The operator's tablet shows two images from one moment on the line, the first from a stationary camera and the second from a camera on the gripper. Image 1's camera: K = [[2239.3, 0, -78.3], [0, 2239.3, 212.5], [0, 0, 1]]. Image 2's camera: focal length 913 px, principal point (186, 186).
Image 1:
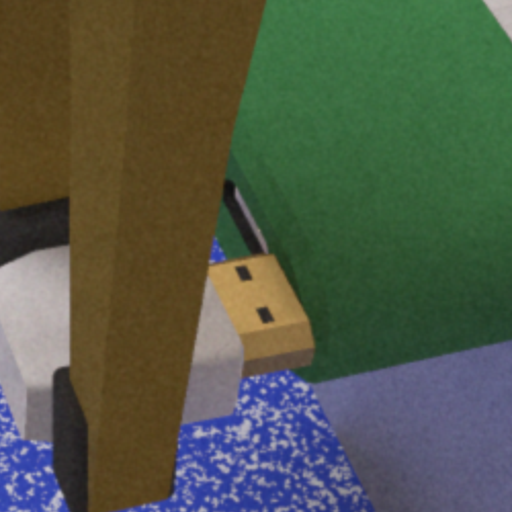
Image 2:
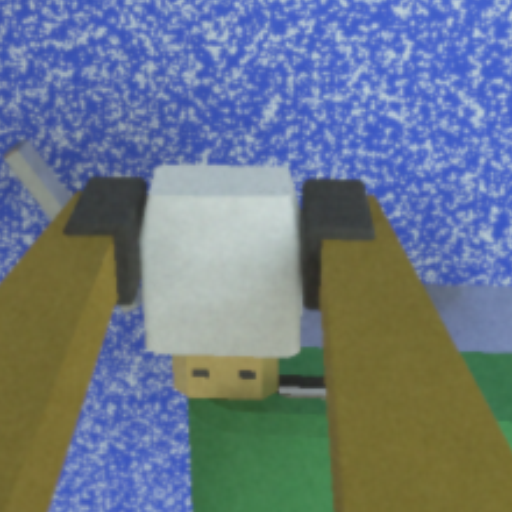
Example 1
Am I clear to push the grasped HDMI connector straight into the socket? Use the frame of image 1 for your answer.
Not yet. Shift the grasped HDMI connector 8.7 mm toward the top of the picture and 9.6 mm away from the viewer. Then guide it straight in.
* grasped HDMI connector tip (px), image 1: (290, 301)
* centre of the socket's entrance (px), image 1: (246, 227)
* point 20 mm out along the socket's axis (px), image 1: (71, 263)
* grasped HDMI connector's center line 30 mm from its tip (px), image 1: (14, 355)
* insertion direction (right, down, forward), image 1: [0.97, -0.19, 0.17]
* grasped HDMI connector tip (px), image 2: (225, 389)
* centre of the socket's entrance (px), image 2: (321, 387)
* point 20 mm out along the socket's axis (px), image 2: (325, 257)
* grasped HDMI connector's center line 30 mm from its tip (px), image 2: (220, 190)
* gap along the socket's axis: 0.2 mm
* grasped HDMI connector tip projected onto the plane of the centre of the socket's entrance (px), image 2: (225, 390)
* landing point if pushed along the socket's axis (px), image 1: (292, 301)
